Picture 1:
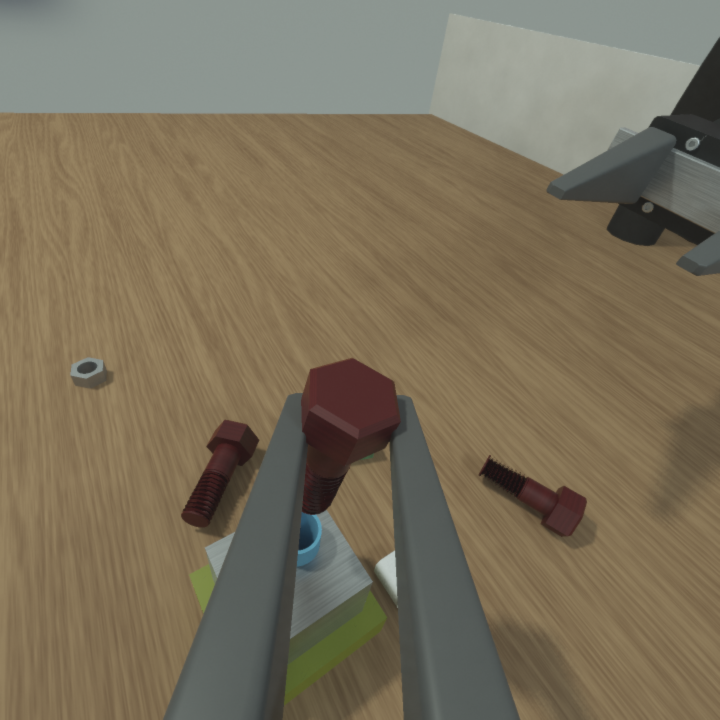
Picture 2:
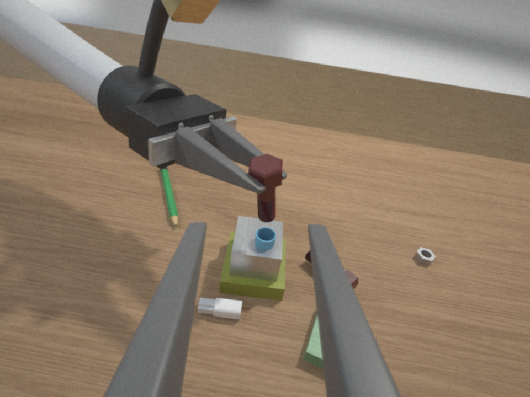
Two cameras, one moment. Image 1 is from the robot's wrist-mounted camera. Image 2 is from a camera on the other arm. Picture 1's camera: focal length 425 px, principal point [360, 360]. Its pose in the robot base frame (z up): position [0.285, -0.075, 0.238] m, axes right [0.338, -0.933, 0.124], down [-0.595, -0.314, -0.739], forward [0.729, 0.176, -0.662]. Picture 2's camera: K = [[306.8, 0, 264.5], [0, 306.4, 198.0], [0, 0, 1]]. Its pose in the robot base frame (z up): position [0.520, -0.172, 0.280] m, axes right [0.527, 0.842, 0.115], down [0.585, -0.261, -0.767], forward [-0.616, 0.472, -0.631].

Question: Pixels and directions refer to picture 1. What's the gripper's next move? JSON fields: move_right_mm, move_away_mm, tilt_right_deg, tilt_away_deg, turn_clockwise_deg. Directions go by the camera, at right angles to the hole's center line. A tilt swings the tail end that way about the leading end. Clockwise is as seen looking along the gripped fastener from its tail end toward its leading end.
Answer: {"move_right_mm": -4.3, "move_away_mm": -0.2, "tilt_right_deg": -9, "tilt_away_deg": 3, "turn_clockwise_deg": 0}
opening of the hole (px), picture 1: [297, 529]
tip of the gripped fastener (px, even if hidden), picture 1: [311, 495]
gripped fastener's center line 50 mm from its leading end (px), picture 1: [347, 412]
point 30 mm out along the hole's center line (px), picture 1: [299, 489]
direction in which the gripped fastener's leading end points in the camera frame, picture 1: [-0.28, 0.69, 0.67]
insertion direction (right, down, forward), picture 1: [-0.12, 0.74, 0.66]
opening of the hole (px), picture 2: [266, 234]
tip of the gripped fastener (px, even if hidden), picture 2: [266, 216]
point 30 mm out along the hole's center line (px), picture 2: [270, 210]
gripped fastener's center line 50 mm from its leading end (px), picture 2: [265, 173]
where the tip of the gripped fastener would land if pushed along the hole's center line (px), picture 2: [263, 236]
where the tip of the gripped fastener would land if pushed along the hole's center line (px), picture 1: [308, 529]
